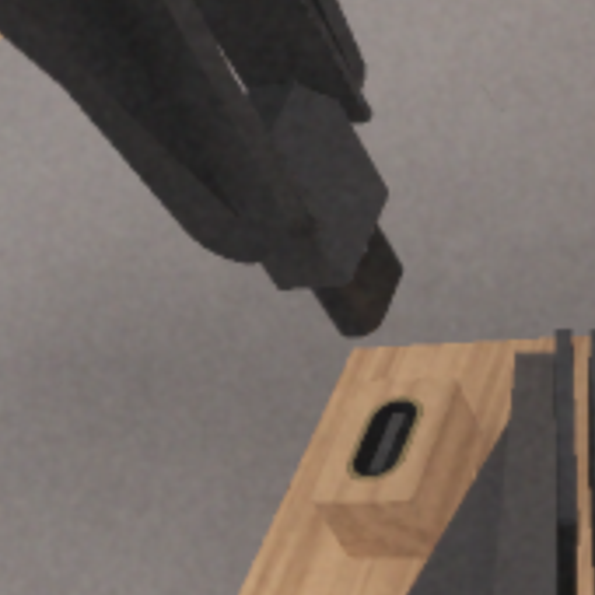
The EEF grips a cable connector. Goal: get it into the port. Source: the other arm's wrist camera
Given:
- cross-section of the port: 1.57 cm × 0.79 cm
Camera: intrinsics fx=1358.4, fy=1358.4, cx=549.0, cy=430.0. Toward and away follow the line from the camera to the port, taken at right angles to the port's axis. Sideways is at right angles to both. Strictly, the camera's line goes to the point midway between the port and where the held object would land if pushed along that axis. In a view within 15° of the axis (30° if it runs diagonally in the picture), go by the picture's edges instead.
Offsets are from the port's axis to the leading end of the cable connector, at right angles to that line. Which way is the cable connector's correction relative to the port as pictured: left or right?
Left
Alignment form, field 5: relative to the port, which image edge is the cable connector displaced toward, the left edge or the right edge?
Right edge
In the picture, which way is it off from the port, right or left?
right
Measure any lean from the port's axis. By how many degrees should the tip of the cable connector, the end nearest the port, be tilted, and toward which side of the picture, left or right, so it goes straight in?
4° to the left
